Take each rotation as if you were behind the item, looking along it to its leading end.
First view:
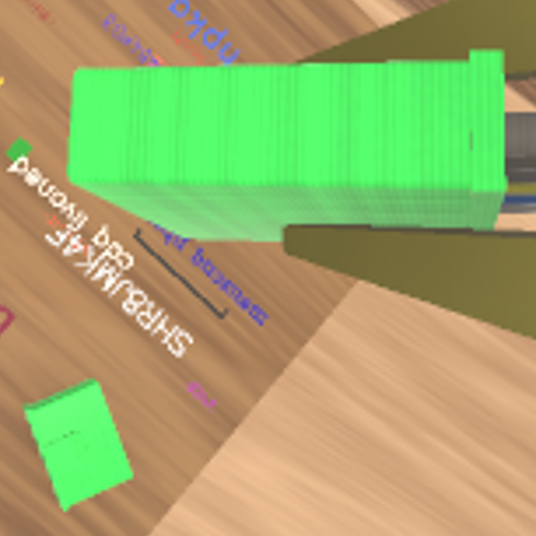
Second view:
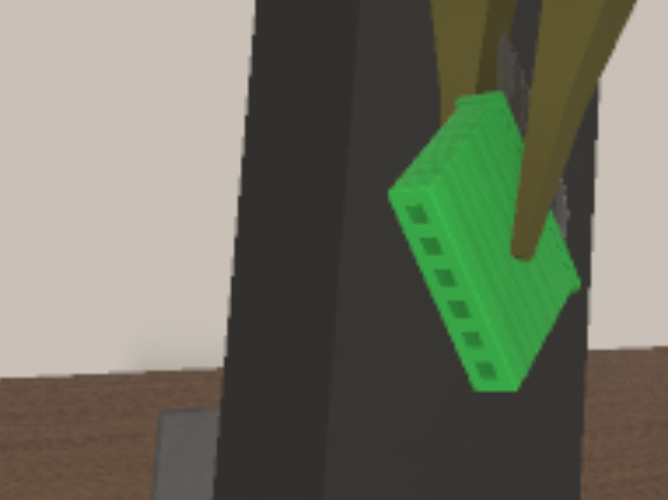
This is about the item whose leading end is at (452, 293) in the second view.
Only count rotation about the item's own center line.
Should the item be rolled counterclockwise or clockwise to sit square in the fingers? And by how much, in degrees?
Counterclockwise, 10°
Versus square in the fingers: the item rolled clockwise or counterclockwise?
Clockwise
